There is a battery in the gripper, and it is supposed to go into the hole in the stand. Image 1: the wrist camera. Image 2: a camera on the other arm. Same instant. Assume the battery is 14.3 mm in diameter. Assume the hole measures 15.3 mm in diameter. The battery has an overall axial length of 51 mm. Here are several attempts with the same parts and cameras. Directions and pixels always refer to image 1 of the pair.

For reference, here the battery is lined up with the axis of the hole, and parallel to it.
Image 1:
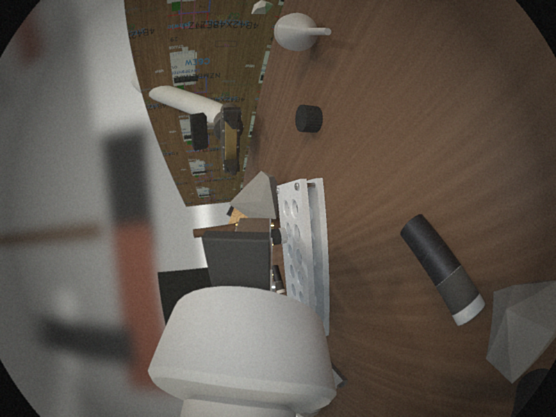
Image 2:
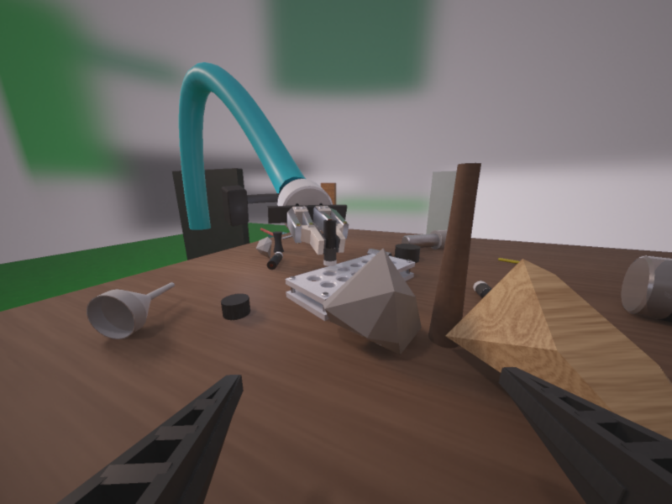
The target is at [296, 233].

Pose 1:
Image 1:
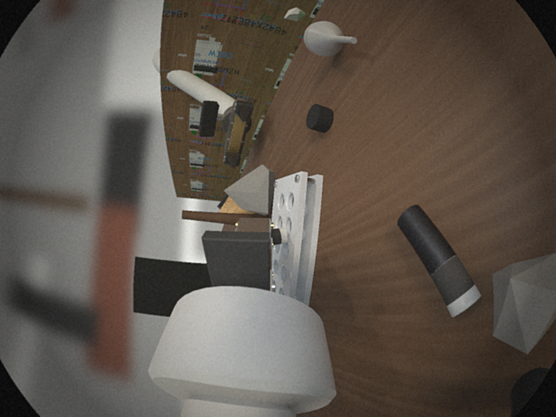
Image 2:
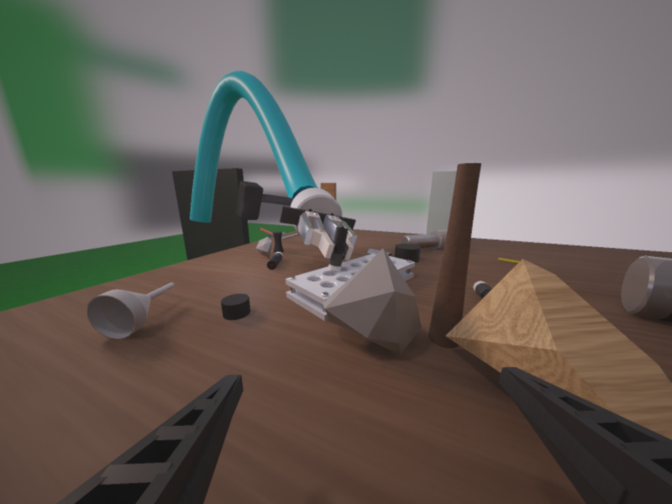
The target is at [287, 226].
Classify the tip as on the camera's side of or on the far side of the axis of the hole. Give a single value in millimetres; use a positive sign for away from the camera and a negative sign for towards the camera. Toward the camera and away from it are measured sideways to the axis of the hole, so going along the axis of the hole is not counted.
-1
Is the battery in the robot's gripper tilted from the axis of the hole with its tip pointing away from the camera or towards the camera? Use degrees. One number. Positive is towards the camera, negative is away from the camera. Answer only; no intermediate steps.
4
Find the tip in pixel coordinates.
[285, 235]
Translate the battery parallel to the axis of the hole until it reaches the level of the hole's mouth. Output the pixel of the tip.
[287, 235]
